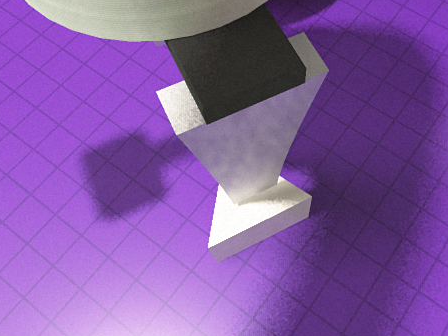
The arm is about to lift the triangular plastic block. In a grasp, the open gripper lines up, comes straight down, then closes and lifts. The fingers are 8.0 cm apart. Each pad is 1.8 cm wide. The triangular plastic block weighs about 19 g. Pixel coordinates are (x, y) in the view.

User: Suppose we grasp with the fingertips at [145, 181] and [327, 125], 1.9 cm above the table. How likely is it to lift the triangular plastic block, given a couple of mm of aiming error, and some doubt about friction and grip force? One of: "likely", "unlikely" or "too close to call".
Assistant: too close to call
